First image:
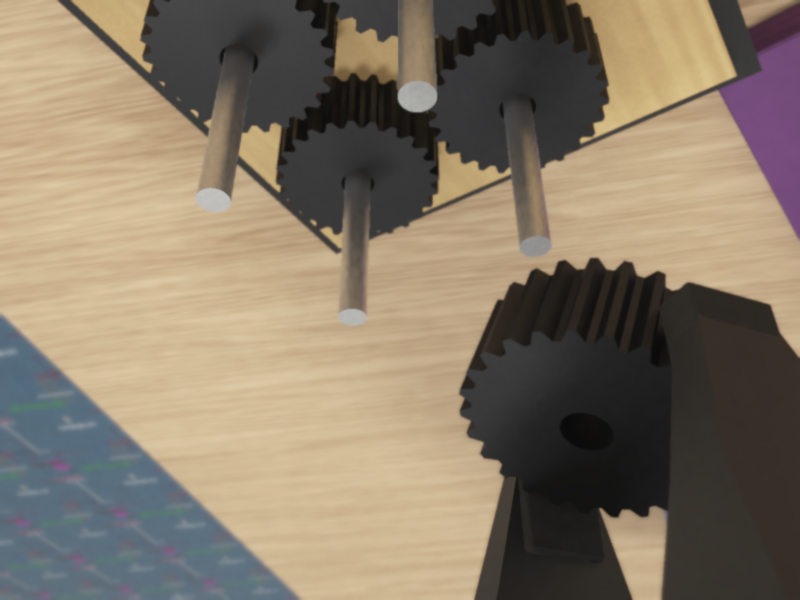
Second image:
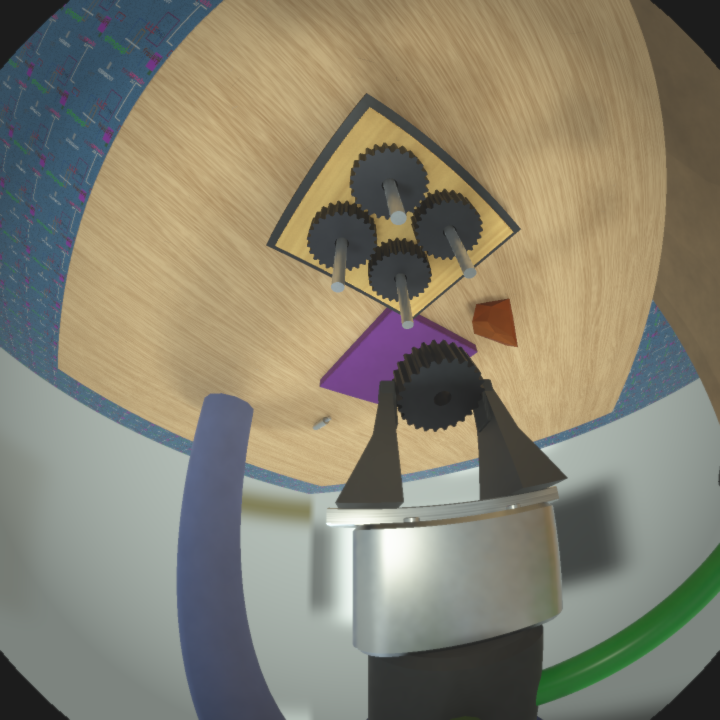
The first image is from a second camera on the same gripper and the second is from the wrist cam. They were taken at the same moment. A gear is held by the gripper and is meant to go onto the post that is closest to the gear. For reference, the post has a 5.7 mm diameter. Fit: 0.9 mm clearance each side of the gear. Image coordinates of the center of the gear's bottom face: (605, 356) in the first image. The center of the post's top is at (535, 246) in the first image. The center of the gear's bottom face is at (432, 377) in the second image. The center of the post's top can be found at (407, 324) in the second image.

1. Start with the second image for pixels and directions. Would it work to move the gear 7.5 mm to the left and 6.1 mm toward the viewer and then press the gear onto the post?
Not yet. Tilt the gear's rear end 8.5° to the left and 21.9° away from the viewer, pivoting on its leading end. Then make that move, and guide it straight on.
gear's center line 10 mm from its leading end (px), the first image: (593, 403)
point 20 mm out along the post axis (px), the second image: (412, 358)
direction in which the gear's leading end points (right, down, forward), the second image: [-0.05, -0.50, 0.86]
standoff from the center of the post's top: 27.3 mm
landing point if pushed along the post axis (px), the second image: (424, 330)
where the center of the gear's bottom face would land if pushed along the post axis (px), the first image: (581, 220)

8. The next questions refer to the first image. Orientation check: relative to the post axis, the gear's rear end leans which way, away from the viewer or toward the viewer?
toward

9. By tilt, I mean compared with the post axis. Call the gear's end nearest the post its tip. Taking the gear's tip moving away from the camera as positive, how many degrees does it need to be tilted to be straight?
-16.5°
